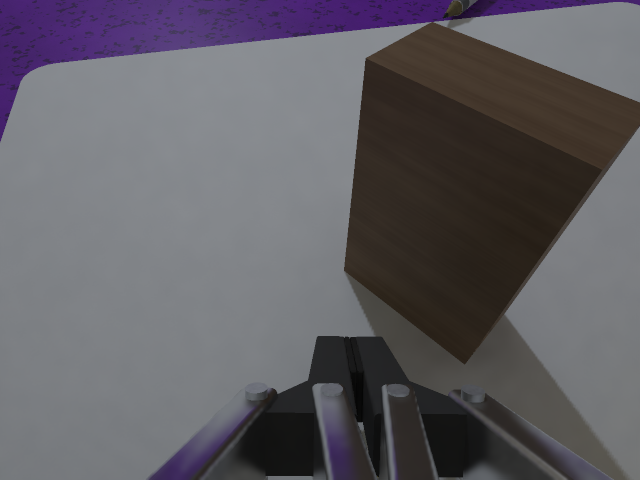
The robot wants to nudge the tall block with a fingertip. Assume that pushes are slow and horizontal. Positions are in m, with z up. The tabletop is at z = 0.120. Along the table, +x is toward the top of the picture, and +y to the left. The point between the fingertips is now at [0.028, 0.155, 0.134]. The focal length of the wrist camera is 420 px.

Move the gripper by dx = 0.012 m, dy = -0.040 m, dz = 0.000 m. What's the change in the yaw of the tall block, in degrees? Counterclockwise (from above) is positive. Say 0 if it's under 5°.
24

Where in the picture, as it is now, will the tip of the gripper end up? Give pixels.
[476, 323]

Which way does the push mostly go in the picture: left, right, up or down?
right

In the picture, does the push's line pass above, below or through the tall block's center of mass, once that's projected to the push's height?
Below it

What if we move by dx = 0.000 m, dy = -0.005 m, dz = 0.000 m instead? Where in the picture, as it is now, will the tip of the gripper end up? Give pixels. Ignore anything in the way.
[366, 358]

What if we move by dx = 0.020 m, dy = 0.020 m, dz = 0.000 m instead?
[285, 299]
